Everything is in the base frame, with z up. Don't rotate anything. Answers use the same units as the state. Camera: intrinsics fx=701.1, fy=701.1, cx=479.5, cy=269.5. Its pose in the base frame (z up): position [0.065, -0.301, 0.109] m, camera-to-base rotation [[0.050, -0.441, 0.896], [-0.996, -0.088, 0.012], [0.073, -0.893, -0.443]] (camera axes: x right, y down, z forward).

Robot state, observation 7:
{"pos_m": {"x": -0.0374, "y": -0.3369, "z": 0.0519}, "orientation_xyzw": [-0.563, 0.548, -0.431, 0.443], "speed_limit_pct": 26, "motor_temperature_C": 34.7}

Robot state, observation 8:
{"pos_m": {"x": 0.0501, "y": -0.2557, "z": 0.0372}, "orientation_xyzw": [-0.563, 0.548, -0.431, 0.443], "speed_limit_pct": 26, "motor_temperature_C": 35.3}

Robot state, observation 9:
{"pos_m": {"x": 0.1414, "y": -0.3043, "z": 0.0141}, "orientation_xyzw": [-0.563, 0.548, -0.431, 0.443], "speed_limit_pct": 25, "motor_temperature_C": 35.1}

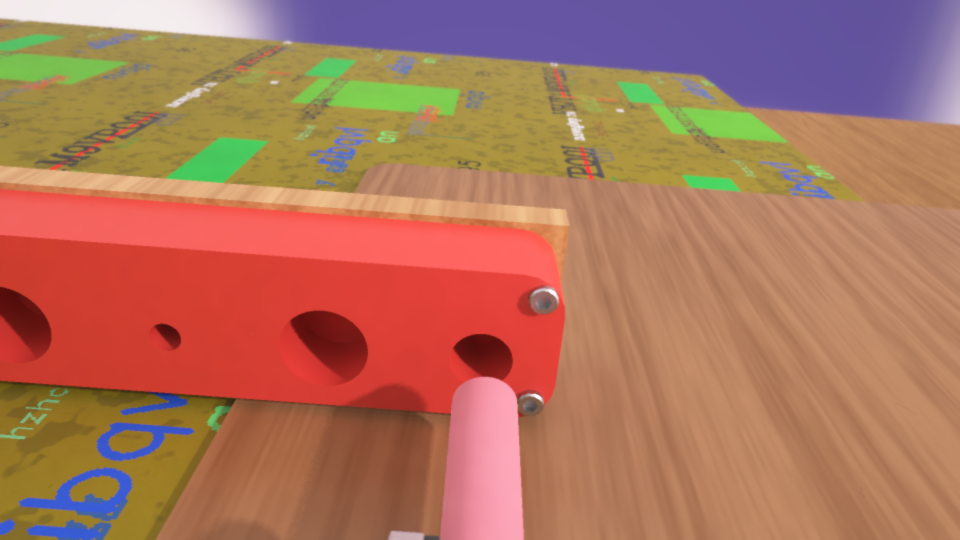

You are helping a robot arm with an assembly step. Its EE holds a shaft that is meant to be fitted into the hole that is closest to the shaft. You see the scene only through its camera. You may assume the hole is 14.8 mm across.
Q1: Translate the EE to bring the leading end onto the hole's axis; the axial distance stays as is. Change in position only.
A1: {"x": 0.0000, "y": 0.0011, "z": 0.0012}
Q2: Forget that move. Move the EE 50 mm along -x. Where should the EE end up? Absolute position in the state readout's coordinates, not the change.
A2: {"x": 0.0914, "y": -0.3043, "z": 0.0141}
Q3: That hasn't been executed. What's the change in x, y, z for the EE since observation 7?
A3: {"x": 0.1788, "y": 0.0326, "z": -0.0378}
